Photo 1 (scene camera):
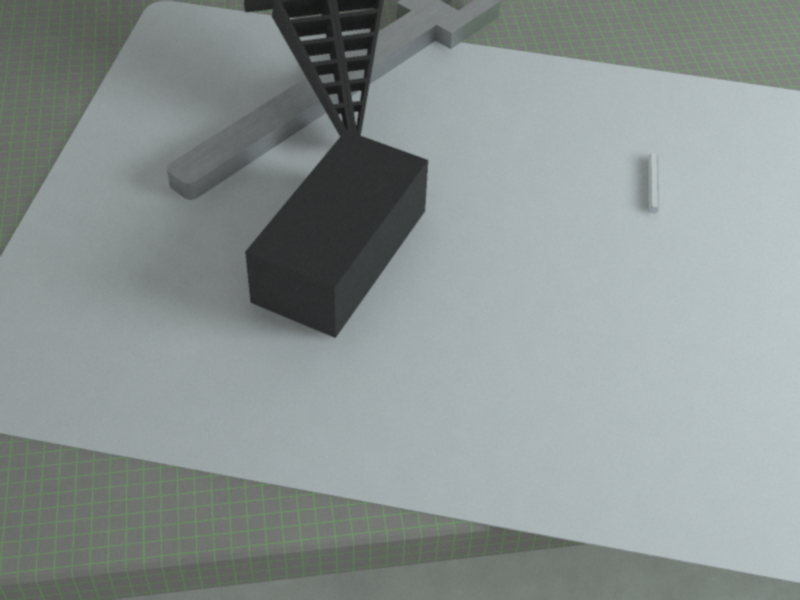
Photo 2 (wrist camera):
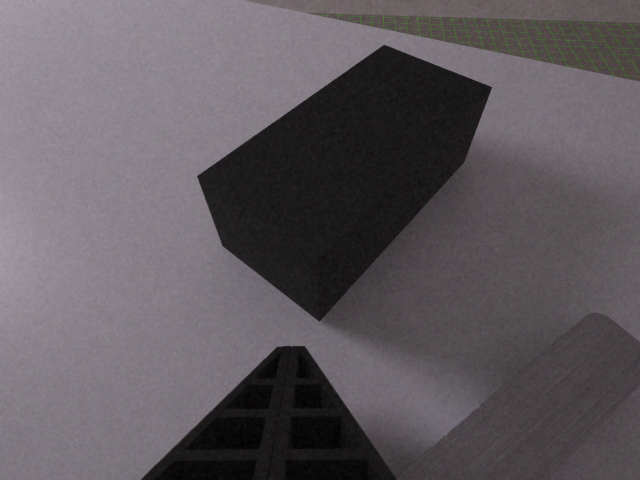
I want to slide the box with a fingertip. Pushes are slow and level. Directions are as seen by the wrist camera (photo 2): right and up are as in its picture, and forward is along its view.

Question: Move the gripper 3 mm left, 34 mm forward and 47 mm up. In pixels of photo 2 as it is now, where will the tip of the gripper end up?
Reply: (289, 220)

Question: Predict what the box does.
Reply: It slides, and turns clockwise by about 15° (seen from above).

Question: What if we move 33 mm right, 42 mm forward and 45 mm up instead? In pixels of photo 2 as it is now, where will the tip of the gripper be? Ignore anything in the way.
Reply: (378, 225)

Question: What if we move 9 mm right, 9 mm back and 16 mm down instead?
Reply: (320, 433)

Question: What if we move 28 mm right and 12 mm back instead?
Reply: (390, 380)
